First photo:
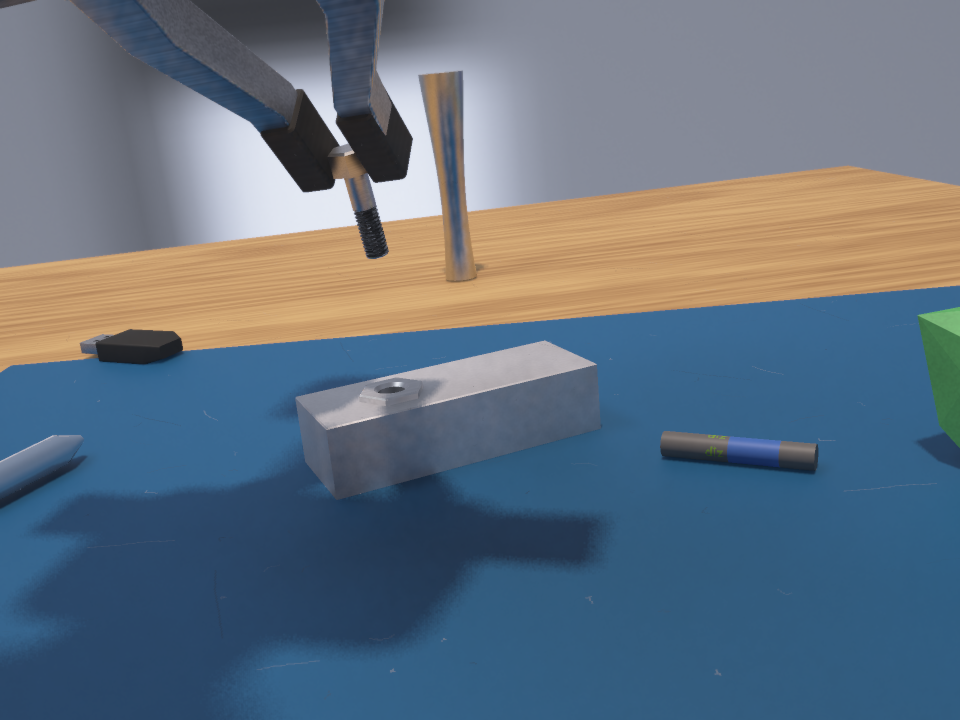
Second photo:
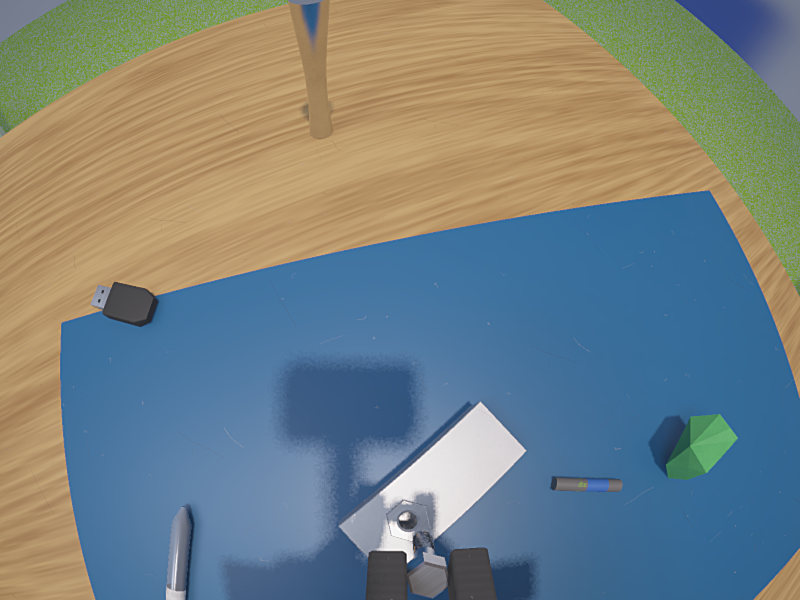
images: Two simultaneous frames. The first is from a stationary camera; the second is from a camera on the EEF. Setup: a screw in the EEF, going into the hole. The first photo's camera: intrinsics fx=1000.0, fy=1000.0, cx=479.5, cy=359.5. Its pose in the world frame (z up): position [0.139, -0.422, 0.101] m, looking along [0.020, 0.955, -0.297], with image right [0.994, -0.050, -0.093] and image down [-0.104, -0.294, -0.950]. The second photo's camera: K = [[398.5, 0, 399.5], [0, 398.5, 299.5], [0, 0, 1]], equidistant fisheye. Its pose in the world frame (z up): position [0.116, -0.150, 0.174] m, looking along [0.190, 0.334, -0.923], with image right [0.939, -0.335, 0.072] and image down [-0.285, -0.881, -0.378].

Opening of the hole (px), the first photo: (391, 387)
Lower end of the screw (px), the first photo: (377, 254)
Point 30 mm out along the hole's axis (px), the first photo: (376, 273)
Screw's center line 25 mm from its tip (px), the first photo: (350, 156)
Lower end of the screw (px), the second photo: (422, 539)
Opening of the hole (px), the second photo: (408, 521)
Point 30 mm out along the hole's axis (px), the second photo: (417, 536)
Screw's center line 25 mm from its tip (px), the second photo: (428, 577)
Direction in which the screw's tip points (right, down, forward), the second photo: [0.00, 0.20, 0.98]
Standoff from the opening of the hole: 34.5 mm
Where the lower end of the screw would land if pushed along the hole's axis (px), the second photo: (410, 520)
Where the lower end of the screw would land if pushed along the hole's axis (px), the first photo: (394, 387)
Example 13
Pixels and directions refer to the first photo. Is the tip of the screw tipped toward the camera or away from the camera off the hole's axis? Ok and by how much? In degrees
Away, 8°
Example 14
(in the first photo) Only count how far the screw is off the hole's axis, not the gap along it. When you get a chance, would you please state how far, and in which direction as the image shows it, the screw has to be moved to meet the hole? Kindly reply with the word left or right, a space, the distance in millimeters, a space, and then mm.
left 0.9 mm
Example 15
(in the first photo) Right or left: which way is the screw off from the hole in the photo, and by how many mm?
Right, 0.9 mm
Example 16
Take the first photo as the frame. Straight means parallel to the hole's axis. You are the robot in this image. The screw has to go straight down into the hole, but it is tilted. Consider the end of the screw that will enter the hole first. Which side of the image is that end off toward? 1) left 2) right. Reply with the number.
2
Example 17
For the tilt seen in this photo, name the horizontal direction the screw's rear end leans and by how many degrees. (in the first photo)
Left, 8°
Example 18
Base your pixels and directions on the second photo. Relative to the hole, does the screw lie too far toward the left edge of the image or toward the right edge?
It lies too far toward the right edge.
